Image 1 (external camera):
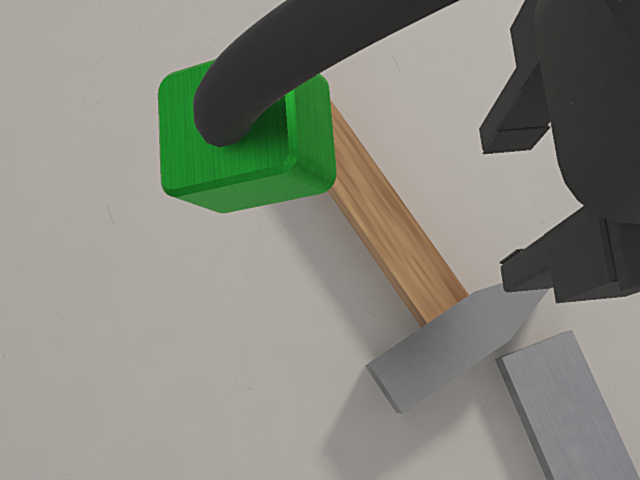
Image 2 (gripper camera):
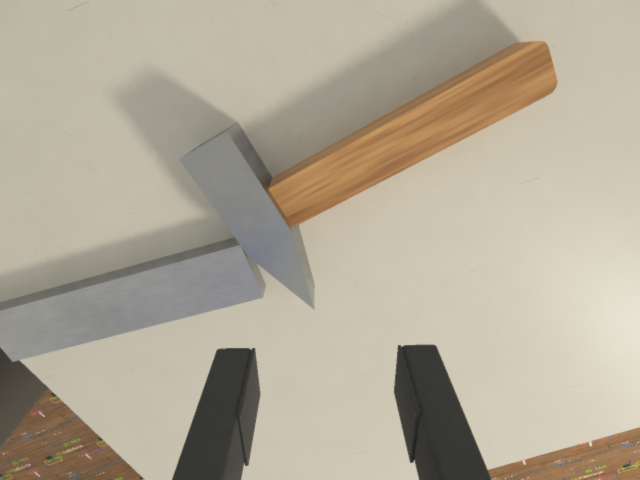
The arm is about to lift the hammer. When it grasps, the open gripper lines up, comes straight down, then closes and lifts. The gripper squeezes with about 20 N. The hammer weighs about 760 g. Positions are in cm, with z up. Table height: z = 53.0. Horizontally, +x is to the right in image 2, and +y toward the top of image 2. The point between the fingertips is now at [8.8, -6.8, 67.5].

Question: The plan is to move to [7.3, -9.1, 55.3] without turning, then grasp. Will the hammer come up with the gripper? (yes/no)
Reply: no

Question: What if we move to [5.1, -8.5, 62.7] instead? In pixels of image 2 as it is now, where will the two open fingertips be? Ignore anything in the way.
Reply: [191, 319] and [287, 317]

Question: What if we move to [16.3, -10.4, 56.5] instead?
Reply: [411, 280] and [480, 278]
